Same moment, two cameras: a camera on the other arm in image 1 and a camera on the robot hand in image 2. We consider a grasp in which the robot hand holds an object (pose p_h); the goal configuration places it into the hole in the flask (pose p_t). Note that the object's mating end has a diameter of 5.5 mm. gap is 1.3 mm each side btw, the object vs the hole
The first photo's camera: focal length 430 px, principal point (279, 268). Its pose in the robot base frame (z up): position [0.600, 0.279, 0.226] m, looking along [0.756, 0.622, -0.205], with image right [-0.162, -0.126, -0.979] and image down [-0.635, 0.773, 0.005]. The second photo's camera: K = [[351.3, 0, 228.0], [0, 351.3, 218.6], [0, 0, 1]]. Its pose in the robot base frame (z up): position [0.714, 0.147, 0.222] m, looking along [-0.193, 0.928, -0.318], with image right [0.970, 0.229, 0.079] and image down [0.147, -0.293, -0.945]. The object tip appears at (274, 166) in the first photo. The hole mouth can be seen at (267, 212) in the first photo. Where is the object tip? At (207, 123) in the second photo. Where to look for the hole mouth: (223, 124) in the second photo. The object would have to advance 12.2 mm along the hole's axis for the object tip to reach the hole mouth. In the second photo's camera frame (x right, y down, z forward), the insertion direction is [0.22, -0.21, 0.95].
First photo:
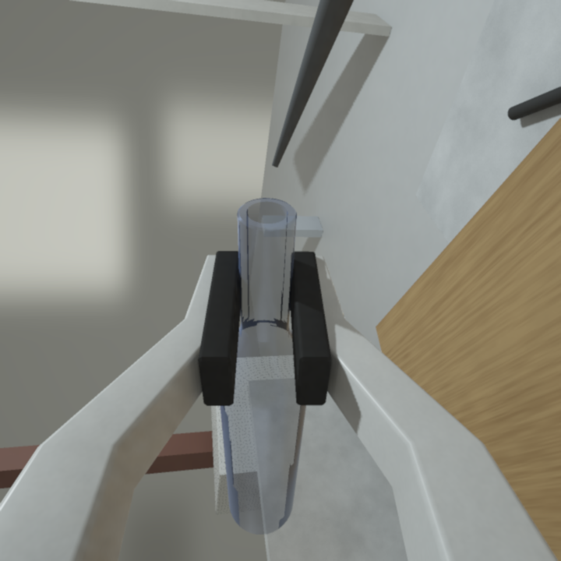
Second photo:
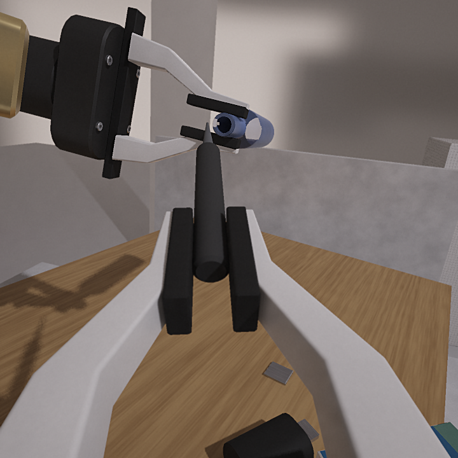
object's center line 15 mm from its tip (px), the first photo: (307, 77)
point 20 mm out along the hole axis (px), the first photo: (269, 110)
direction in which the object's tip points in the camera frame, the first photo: [-0.36, 0.89, 0.28]
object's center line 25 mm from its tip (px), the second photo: (207, 145)
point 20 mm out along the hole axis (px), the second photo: (213, 122)
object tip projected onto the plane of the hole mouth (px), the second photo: (214, 124)
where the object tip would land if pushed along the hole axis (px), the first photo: (272, 225)
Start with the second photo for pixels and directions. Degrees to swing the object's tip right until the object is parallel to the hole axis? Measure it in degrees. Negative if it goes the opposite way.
+14.9
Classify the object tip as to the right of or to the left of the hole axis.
left
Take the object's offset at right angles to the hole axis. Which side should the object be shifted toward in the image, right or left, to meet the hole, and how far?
Right, 5 mm
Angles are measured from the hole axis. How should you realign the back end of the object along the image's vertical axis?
Tilt it up
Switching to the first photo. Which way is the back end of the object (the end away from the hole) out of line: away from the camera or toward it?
Away from the camera
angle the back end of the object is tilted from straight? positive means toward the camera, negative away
-22.0°
